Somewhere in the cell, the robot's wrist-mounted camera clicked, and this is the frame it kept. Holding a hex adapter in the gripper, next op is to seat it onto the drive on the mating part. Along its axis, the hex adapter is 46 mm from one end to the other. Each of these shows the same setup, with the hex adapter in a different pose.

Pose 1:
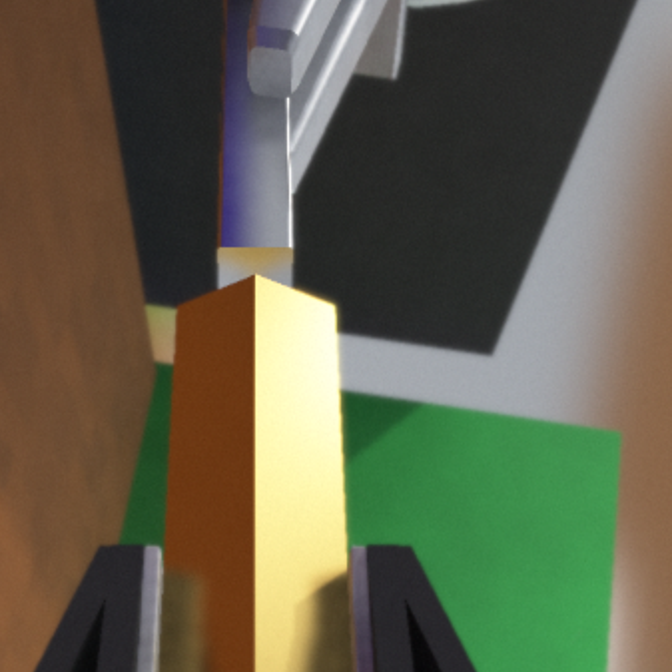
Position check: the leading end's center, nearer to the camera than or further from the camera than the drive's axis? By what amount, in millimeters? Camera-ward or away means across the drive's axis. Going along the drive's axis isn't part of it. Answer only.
0.0 mm

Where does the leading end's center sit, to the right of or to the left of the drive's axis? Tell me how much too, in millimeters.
0.0 mm
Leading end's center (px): [255, 333]
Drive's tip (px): [255, 273]
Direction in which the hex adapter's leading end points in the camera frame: [0.00, -0.84, 0.55]

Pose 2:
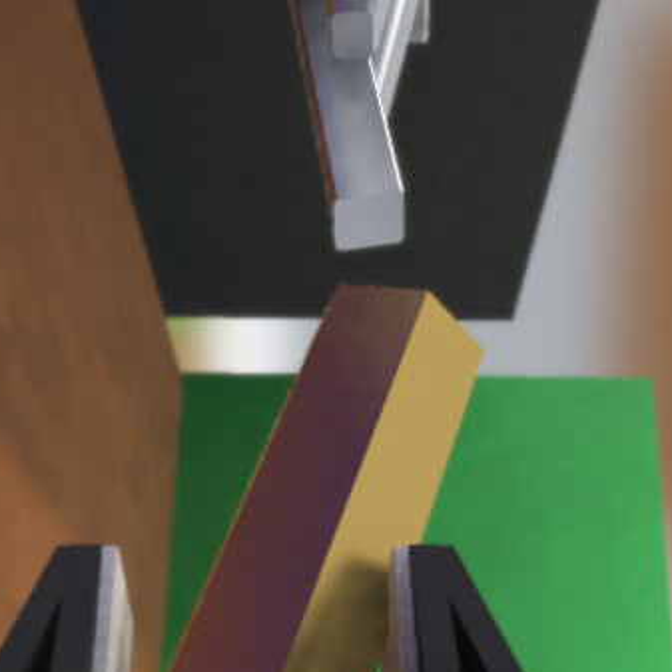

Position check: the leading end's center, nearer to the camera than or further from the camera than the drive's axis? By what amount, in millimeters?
Nearer, 3.3 mm
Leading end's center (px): [397, 340]
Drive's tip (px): [369, 221]
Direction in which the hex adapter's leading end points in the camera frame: [0.35, -0.80, 0.48]

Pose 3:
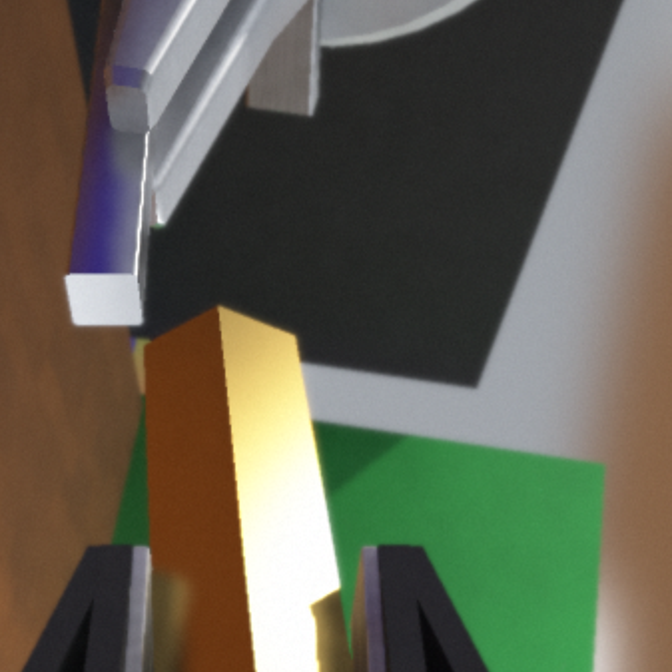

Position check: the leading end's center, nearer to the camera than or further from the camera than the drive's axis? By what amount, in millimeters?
Nearer, 1.2 mm

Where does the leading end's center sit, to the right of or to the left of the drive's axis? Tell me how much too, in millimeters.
Right, 10.4 mm
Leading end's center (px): [220, 371]
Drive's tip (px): [104, 300]
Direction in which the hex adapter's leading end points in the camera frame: [-0.09, -0.73, 0.68]

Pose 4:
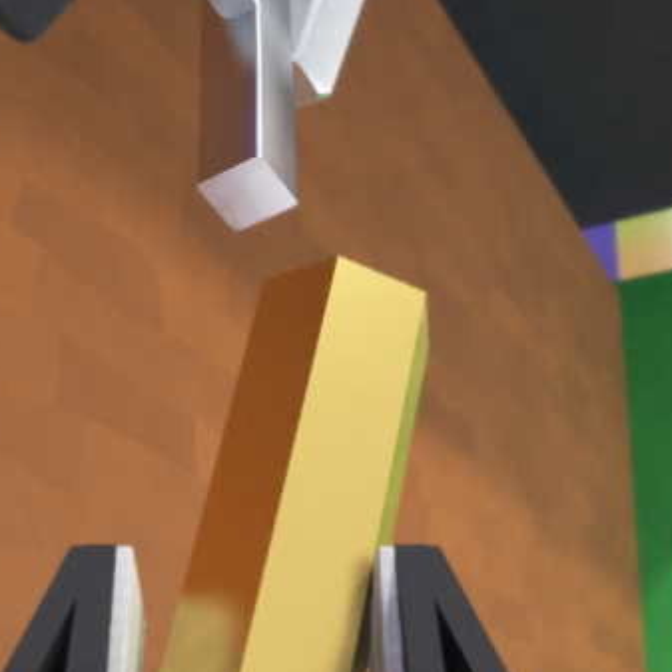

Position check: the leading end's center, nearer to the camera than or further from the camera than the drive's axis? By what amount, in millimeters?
Further, 1.6 mm

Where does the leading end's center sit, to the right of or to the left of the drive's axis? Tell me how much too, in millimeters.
Right, 7.9 mm
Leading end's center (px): [348, 309]
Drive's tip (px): [247, 194]
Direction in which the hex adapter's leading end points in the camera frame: [0.22, -0.89, 0.40]

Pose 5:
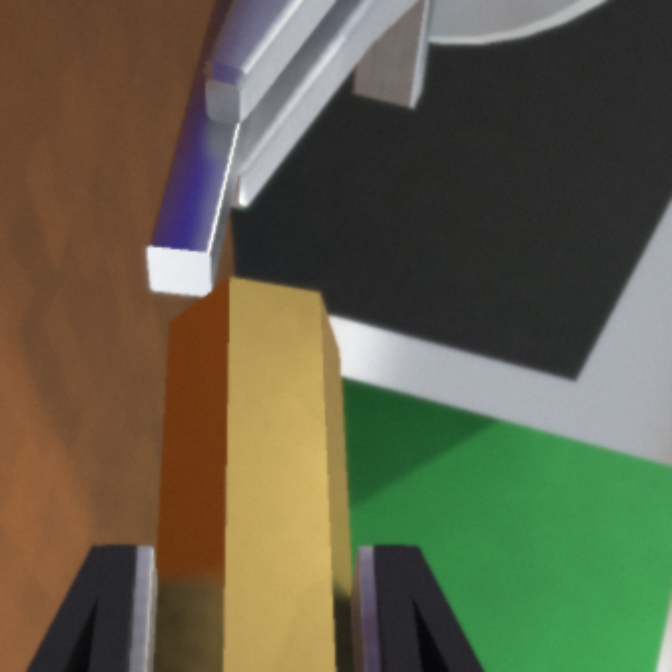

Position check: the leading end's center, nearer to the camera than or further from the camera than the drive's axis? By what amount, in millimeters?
Nearer, 14.9 mm

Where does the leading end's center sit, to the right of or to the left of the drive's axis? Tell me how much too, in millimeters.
Right, 8.0 mm
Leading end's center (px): [255, 333]
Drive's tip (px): [179, 272]
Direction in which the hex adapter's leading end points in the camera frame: [0.00, -0.84, 0.55]
